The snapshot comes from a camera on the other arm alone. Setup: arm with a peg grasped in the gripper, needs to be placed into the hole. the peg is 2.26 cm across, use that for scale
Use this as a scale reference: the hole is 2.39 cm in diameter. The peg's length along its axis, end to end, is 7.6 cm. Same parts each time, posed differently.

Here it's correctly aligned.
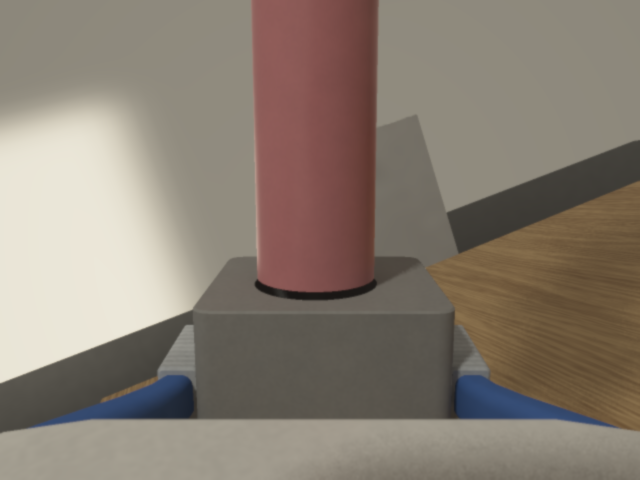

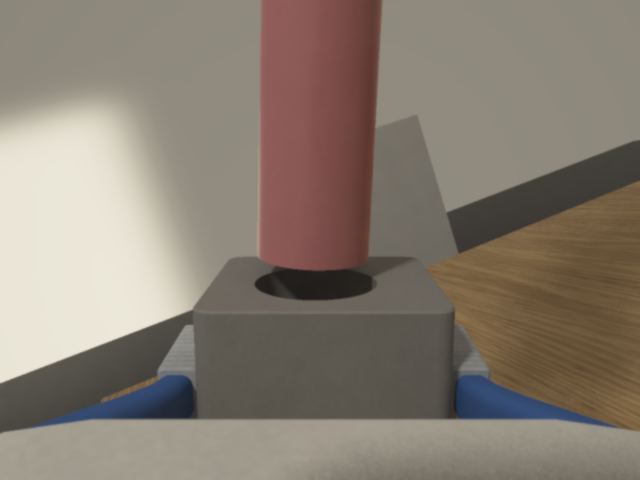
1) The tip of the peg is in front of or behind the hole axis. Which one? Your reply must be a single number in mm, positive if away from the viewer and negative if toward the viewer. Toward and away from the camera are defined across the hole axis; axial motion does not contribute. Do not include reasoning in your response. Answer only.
5.9

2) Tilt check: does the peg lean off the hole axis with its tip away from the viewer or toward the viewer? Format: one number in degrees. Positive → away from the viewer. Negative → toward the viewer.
1

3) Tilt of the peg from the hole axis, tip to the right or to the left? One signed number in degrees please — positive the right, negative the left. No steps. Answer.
-2

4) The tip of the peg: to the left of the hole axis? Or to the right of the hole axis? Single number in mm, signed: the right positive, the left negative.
-0.6

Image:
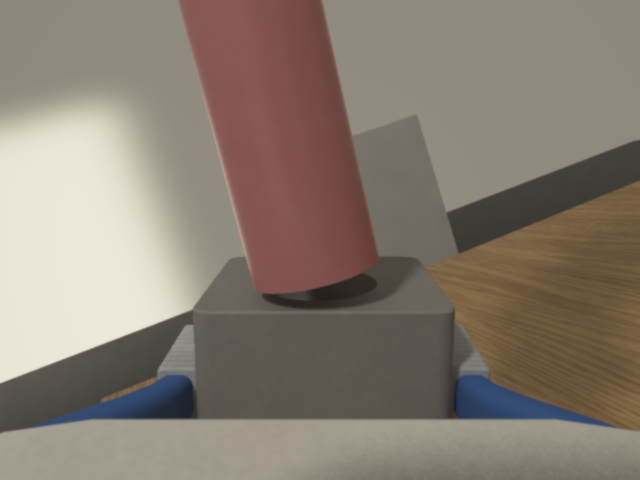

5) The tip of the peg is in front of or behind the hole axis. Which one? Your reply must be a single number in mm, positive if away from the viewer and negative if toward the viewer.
-9.2

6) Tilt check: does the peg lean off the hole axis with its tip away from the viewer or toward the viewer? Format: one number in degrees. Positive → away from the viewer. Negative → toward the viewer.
0

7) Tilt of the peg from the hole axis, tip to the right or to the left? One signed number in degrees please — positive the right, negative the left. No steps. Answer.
13

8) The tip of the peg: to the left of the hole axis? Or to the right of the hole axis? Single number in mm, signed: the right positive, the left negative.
0.1

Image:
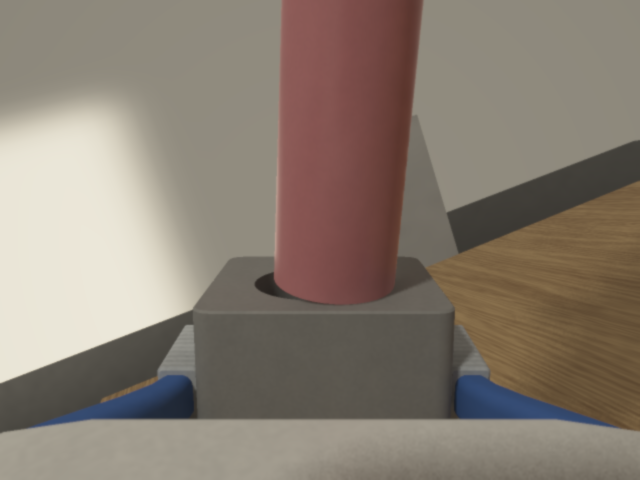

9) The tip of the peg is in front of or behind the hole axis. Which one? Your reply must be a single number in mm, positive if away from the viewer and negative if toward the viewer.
-3.6

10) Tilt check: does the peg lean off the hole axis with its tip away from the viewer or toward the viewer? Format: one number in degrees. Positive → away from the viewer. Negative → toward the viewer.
8

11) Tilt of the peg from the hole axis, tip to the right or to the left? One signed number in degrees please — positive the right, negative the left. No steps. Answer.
-3

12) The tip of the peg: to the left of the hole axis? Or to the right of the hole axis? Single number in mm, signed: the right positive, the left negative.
3.5

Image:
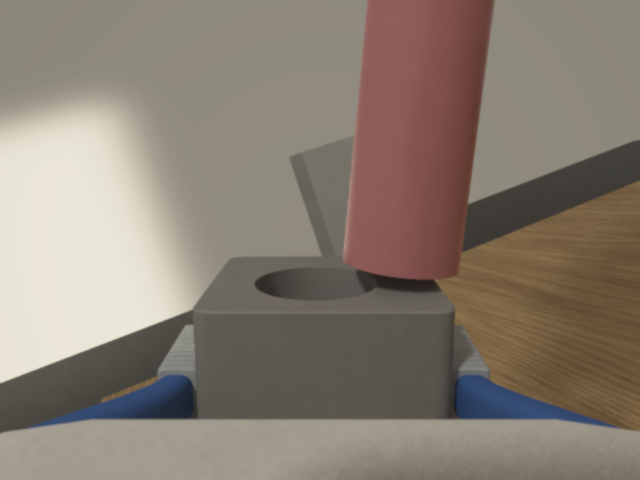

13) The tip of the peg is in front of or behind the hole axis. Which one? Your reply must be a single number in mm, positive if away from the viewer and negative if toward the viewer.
2.4

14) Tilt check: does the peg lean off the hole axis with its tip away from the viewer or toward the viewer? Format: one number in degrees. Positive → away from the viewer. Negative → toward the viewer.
-1

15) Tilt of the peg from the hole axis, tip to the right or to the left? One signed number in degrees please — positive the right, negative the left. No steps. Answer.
-5

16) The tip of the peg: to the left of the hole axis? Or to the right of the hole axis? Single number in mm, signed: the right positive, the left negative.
16.4

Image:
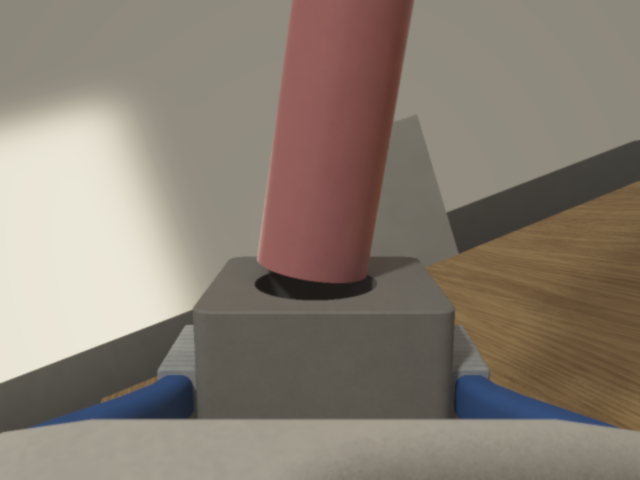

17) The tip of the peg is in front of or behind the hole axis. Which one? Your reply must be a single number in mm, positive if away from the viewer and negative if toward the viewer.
5.7

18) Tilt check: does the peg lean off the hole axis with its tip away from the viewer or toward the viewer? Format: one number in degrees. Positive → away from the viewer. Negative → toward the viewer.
0

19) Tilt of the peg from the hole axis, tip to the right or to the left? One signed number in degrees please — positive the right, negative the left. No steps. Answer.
-9

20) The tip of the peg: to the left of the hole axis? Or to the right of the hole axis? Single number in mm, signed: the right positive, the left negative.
-0.8

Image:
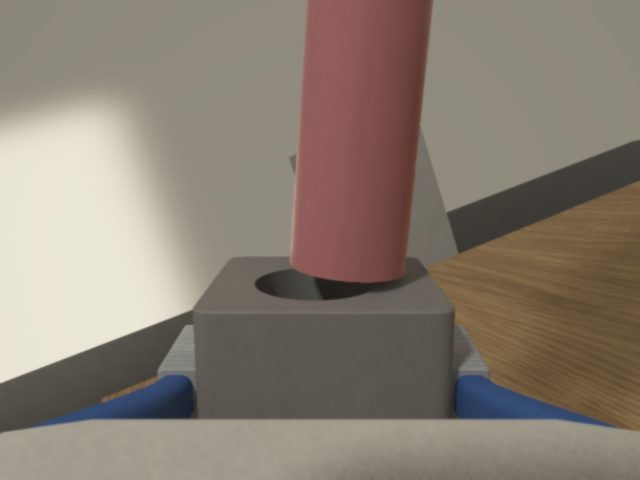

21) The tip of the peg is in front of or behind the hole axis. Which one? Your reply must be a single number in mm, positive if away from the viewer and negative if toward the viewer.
1.5

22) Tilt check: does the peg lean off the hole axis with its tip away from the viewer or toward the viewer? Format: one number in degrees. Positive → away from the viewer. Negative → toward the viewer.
0

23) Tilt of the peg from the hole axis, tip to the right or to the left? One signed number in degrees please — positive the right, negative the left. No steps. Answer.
-4

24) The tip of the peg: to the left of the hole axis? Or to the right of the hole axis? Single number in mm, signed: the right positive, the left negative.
6.1

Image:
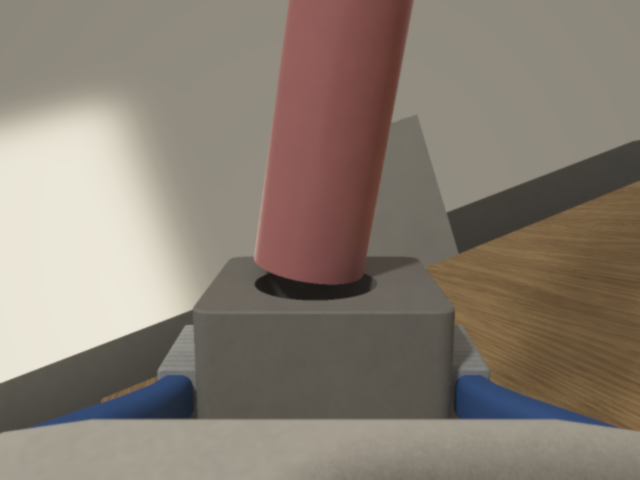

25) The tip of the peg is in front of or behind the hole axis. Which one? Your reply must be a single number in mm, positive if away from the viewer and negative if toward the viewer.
6.1

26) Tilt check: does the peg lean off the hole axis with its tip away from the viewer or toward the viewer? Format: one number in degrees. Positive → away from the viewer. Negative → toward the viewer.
3

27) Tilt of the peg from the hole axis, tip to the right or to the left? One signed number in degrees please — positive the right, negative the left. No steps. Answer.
-9

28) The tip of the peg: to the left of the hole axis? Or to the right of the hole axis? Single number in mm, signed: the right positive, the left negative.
-1.4
